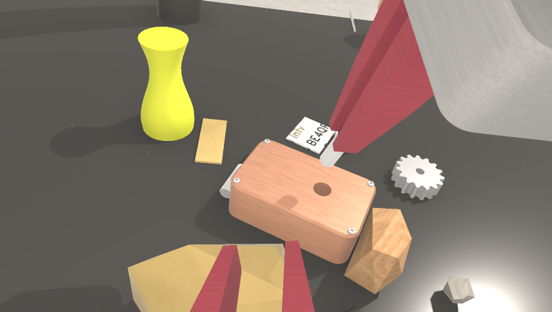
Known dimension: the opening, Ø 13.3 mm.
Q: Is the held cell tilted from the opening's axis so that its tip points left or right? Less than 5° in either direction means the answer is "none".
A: left
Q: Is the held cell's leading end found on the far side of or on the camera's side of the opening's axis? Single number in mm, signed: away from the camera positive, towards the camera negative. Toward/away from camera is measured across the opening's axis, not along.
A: -1.3
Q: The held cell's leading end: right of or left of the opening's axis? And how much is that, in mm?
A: left, 2.8 mm
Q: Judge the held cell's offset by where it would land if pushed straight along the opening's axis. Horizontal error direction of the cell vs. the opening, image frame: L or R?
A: L
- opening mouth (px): (322, 189)
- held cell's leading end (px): (326, 160)
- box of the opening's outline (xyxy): [313, 182, 331, 196]
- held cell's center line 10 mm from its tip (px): (332, 153)
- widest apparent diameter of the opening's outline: 19 px
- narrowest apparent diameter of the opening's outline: 13 px
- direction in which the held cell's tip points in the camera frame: [-0.27, 0.49, 0.83]
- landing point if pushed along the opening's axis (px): (318, 189)
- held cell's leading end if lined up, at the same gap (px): (331, 160)
